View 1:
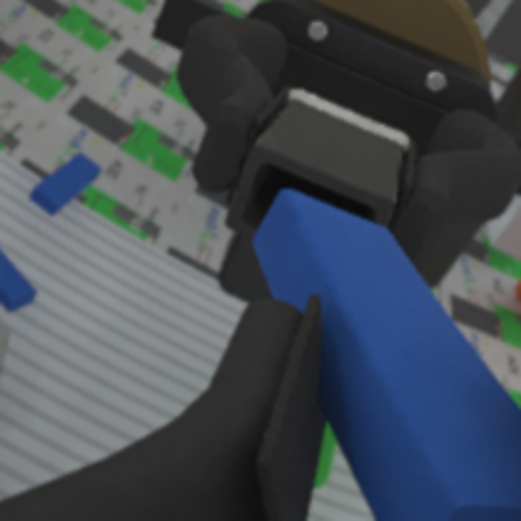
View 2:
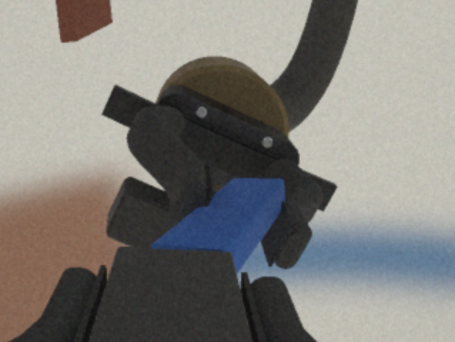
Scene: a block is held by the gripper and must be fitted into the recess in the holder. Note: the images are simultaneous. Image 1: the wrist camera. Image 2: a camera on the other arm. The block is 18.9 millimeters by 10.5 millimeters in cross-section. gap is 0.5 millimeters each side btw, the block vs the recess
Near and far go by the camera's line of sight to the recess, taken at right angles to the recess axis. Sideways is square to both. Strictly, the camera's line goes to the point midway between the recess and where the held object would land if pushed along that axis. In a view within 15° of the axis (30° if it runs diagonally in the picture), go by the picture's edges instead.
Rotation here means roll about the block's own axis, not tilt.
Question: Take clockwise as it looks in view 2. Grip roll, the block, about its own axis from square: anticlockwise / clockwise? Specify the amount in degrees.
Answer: anticlockwise, 32.7°
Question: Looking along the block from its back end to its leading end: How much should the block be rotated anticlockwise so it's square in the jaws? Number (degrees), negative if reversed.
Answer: +32.7
